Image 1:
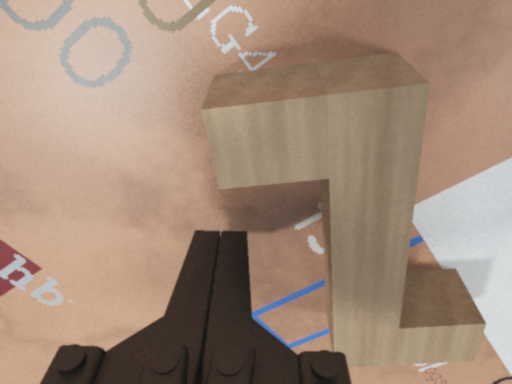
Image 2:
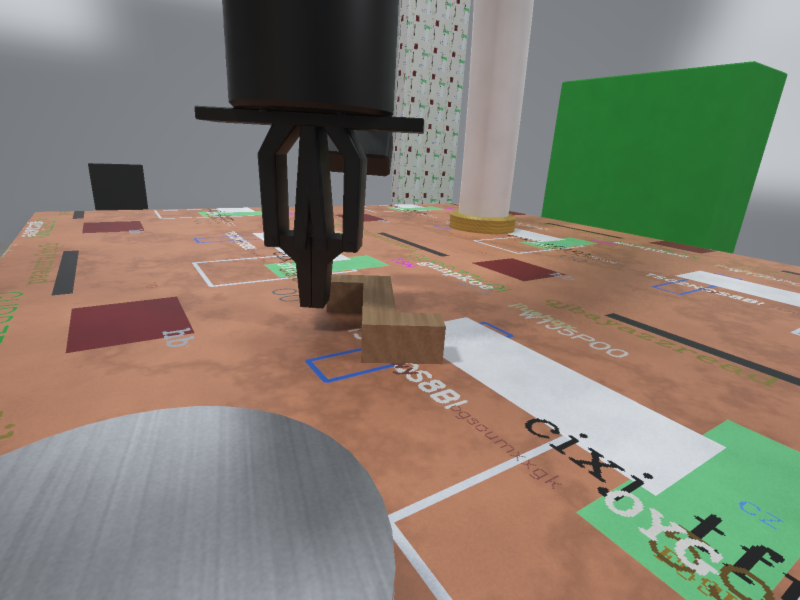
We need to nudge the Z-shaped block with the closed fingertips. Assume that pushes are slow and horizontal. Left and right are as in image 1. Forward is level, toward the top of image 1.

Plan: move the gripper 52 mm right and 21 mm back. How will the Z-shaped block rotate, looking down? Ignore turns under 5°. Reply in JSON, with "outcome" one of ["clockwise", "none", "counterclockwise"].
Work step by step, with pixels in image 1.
The push goes from (222, 255) to (414, 313).
In image 1, it goes mostly right.
The center of mass is at (360, 236). Projected to the push's height, it's at (364, 248).
The push's line passes below the center of mass.
Pushing right, below the center of mass, turns it counterclockwise.
Answer: {"outcome": "counterclockwise"}

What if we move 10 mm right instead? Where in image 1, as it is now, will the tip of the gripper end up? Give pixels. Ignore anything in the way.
(264, 256)

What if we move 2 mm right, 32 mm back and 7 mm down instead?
(235, 316)

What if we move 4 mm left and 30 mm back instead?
(212, 328)

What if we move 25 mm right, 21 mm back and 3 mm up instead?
(317, 320)

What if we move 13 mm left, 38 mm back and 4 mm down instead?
(187, 334)
